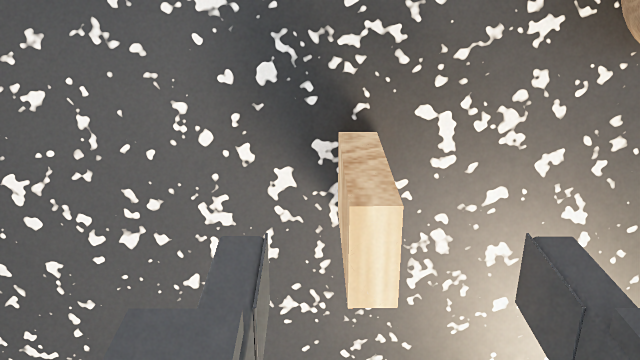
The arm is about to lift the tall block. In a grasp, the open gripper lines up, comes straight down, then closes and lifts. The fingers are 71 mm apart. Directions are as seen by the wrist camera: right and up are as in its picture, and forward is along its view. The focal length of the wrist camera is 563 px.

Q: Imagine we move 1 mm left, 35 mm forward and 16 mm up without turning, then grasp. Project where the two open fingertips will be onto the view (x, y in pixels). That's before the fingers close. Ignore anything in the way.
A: (275, 205) and (481, 205)

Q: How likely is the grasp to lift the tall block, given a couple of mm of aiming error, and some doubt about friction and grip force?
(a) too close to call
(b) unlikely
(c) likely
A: c
